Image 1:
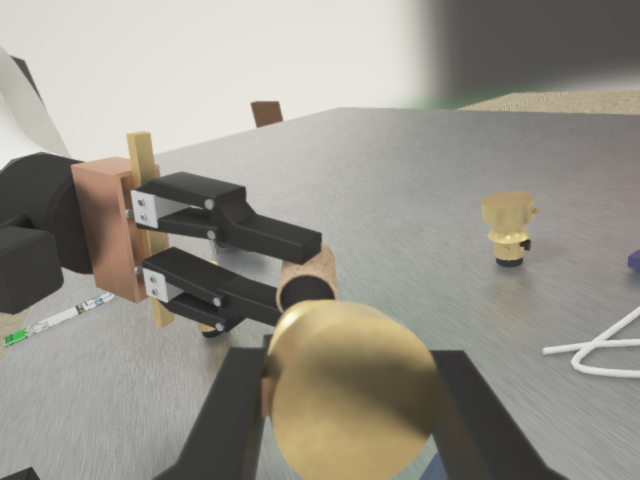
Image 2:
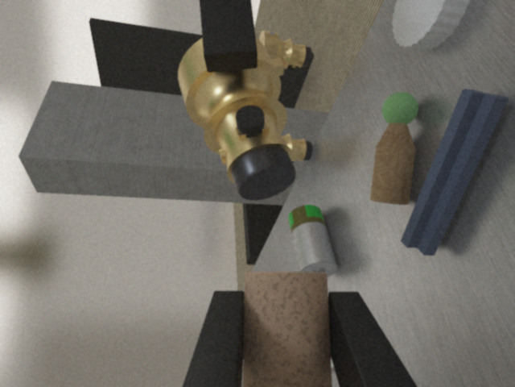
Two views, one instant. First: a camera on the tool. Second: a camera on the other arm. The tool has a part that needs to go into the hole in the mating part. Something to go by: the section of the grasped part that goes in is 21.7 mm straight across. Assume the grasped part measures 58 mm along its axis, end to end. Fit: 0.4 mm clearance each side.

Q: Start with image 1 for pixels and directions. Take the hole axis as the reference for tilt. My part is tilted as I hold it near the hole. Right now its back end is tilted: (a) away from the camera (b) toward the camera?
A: b
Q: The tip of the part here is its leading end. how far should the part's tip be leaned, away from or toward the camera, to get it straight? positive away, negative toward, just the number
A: -18.9°
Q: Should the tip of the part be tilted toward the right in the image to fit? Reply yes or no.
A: yes
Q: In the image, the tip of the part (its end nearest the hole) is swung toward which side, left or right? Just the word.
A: left
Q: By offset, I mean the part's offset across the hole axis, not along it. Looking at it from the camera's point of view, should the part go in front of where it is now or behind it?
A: behind
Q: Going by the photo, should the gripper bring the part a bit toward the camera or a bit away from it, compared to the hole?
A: A bit away from the camera, 6 mm.
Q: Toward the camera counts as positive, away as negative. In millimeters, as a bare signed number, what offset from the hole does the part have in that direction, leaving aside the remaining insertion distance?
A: 6
